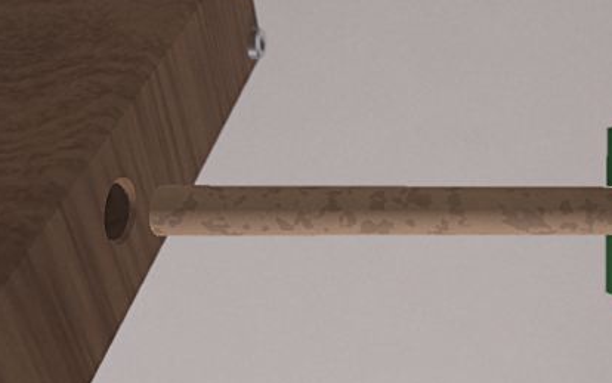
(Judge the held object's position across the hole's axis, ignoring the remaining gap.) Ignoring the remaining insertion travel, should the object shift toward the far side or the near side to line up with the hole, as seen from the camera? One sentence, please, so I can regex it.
It should shift toward the far side.
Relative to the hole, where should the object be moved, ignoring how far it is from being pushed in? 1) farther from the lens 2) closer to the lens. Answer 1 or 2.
1
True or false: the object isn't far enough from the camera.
True
